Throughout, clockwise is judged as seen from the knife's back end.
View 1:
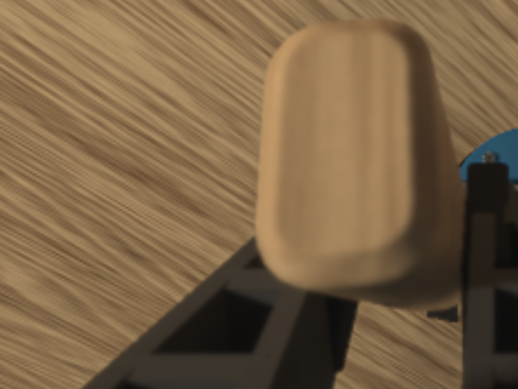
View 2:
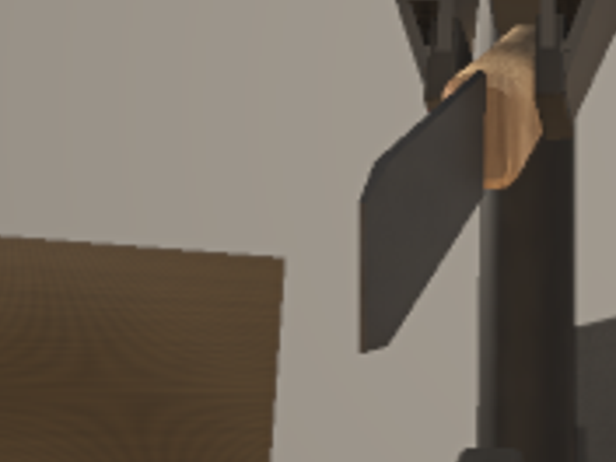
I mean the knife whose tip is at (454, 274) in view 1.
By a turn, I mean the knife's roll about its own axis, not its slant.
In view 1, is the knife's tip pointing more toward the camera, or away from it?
Away

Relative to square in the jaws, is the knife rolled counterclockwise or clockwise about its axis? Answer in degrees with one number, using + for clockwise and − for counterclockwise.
-6

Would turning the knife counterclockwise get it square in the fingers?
No
